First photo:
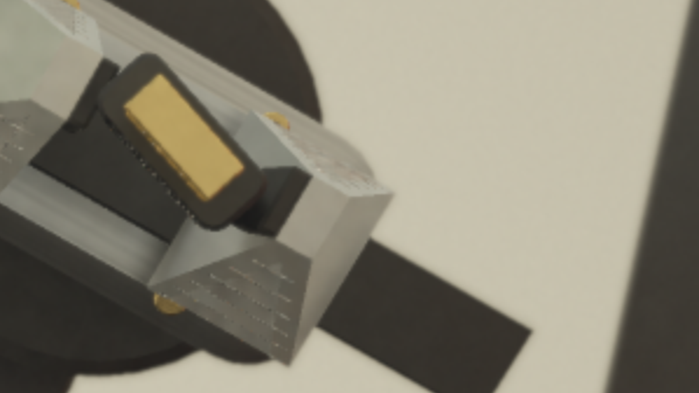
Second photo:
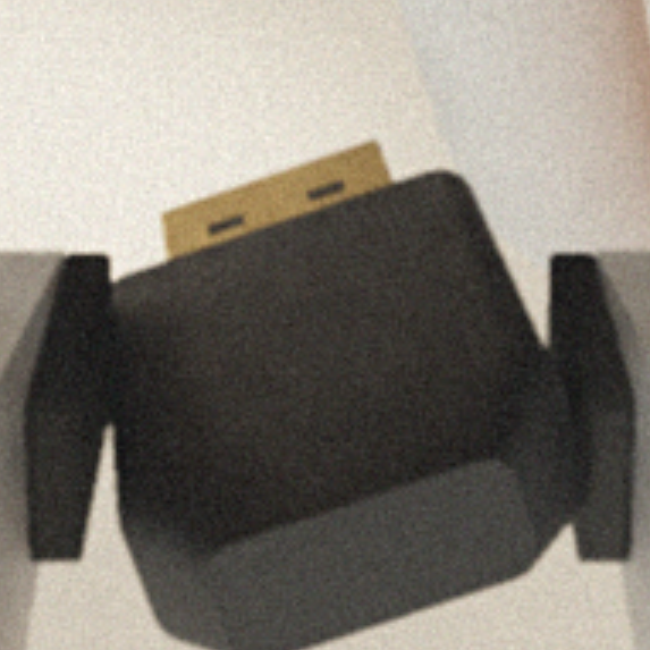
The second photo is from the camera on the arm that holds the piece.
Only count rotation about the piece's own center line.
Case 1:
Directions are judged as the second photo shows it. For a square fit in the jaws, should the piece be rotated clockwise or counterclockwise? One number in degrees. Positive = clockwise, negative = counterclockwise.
+18
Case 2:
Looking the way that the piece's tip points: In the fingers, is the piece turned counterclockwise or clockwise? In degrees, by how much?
Counterclockwise, 18 degrees
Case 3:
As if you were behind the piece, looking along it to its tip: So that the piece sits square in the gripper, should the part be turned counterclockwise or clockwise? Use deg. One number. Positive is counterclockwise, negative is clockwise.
-18
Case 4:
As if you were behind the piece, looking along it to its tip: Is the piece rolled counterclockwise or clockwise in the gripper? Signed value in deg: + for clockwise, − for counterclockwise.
-18
